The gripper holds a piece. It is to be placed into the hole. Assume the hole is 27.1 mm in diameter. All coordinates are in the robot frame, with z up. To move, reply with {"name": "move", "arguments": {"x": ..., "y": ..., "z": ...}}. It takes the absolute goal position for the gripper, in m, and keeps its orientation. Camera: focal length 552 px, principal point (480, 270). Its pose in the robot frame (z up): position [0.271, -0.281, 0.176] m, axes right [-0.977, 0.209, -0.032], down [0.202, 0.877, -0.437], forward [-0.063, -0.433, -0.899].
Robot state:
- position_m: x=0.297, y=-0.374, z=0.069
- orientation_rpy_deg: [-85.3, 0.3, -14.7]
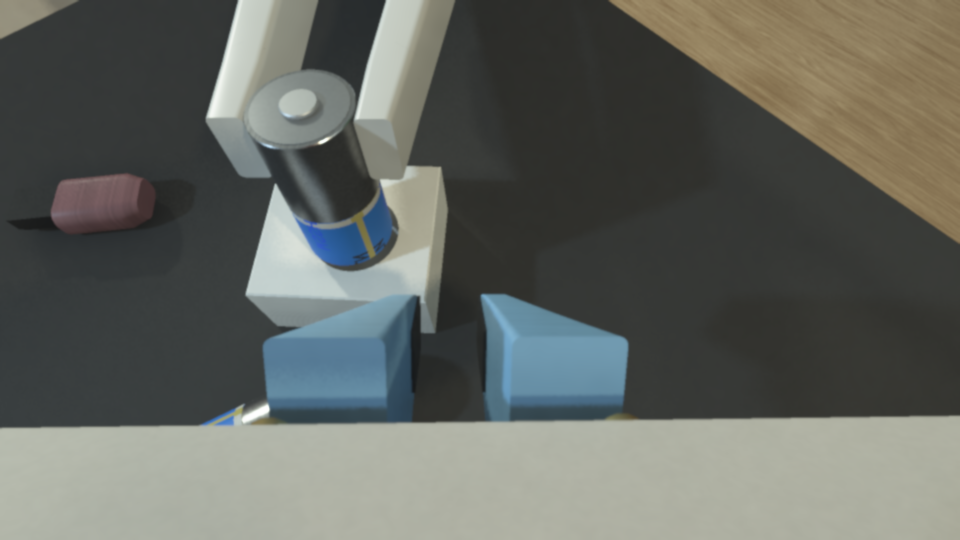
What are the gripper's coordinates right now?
x=0.297, y=-0.374, z=0.069
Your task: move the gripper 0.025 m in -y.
{"name": "move", "arguments": {"x": 0.297, "y": -0.399, "z": 0.069}}
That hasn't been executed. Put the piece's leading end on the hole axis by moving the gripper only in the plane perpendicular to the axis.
{"name": "move", "arguments": {"x": 0.296, "y": -0.374, "z": 0.069}}
